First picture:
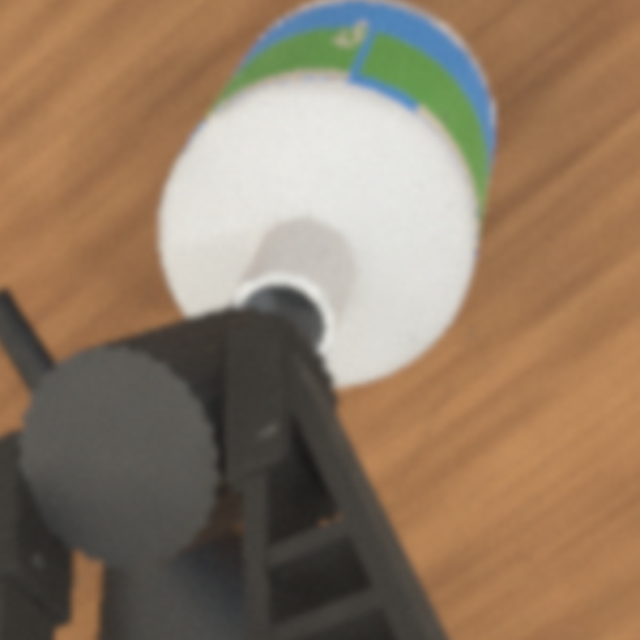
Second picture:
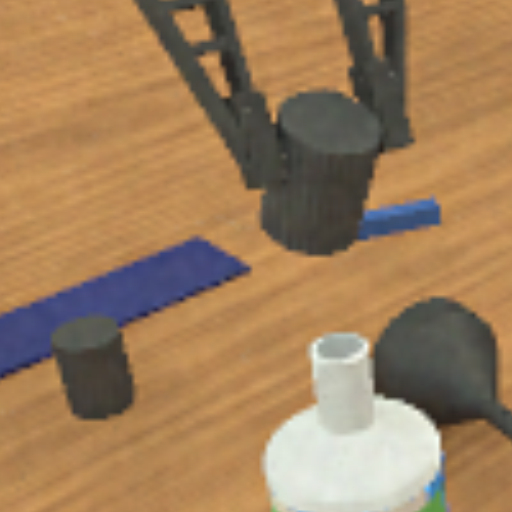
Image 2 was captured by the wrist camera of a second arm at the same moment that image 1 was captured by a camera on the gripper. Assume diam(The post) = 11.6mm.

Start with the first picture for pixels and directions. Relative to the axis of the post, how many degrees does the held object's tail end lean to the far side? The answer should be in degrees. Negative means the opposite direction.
-6
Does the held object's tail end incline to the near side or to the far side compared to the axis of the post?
Near side
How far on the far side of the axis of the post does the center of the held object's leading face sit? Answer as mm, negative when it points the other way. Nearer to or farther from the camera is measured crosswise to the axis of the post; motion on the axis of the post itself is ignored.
-5
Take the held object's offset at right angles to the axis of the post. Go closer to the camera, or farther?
Farther.
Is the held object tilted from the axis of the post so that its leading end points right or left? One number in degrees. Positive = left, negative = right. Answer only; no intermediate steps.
-20
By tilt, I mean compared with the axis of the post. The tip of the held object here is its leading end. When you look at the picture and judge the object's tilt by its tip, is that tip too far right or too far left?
The tip is too far right.
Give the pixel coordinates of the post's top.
(280, 326)
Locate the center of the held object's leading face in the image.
(246, 406)
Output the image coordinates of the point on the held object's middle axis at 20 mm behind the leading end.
(135, 451)
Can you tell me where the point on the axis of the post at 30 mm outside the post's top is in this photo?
(227, 451)
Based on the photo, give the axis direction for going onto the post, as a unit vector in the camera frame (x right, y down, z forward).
[0.30, -0.25, 0.92]
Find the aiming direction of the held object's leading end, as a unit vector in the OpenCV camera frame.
[0.56, -0.02, 0.83]
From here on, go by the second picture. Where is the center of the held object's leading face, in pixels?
(309, 223)
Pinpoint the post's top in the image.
(338, 347)
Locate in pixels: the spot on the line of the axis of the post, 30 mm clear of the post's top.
(320, 212)
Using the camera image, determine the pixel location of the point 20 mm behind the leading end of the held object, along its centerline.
(327, 135)
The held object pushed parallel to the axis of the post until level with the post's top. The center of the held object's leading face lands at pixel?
(329, 360)
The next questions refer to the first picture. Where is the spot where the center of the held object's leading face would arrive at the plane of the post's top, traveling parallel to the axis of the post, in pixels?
(297, 284)
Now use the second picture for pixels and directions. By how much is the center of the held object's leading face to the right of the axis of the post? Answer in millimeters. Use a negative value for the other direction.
-2
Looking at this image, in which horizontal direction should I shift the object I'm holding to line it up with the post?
To the right.
